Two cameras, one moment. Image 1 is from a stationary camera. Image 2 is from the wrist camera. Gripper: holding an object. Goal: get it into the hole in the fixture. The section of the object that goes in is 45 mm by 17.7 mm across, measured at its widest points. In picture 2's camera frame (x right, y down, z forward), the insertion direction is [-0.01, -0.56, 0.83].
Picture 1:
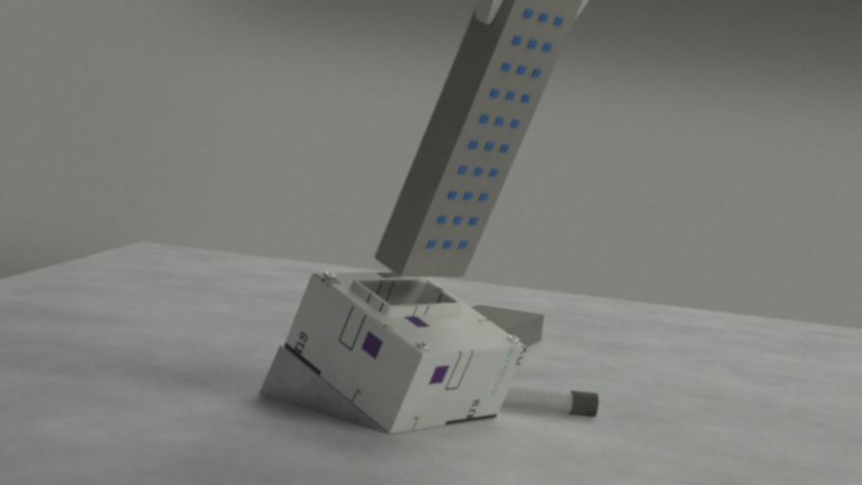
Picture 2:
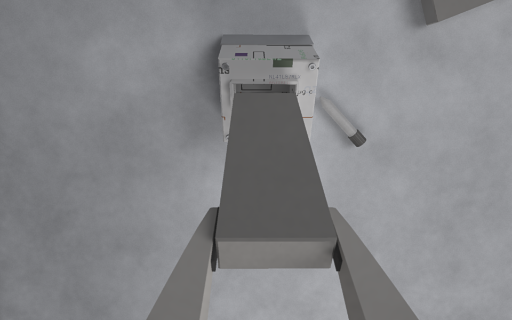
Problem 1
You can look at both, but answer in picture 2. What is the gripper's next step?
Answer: It's lined up and straight, so guide it straight in.
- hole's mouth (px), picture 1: (409, 291)
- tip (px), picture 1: (419, 268)
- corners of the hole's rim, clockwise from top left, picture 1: (359, 281), (427, 280), (457, 301), (390, 304)
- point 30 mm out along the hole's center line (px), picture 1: (434, 233)
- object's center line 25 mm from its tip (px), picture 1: (440, 219)
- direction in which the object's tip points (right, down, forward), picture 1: [-0.37, 0.88, 0.29]
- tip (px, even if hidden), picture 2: (264, 103)
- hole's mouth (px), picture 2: (264, 97)
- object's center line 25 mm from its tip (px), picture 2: (265, 119)
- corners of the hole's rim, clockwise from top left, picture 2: (233, 84), (295, 84), (293, 109), (234, 109)
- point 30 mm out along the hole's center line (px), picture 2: (265, 114)
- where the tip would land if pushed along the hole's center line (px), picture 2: (264, 97)
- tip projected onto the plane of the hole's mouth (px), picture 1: (409, 291)
